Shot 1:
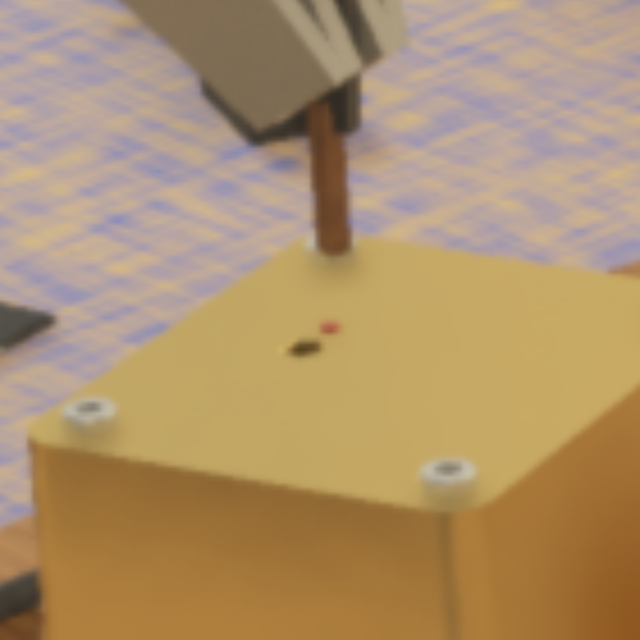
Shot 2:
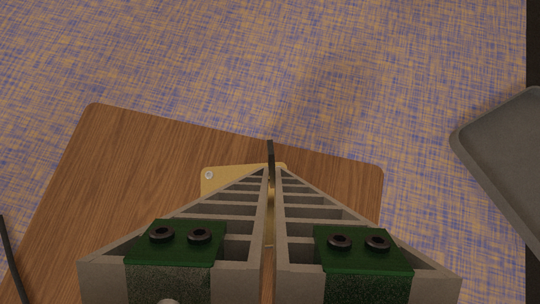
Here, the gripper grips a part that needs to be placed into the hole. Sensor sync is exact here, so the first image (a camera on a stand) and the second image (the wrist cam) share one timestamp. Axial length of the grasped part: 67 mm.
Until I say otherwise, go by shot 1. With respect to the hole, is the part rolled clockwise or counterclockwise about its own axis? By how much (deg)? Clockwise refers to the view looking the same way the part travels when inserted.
Hard to tell from this view: probably between 5° clockwise and 35° counterclockwise. I'd look again from closer, or from another side.

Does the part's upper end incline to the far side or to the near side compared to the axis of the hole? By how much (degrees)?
1° to the far side

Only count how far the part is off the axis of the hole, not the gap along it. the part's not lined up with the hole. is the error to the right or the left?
to the right

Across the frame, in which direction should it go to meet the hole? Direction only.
left

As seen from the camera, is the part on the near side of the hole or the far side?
near

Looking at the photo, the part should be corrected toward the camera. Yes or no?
No

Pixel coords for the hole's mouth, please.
(303, 348)

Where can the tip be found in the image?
(335, 251)

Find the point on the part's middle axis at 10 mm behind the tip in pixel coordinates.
(329, 150)

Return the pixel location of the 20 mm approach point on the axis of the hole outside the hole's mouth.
(289, 155)

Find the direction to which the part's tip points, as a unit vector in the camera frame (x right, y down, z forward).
[0.04, 0.97, 0.23]

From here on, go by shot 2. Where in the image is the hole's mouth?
(245, 220)

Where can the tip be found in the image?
(272, 186)

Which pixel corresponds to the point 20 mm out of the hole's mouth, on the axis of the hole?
(242, 216)

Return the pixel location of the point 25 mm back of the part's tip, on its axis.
(271, 175)

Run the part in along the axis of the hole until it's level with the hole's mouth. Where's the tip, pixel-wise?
(271, 192)

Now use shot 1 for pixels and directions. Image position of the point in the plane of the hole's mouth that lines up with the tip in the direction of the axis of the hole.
(349, 440)
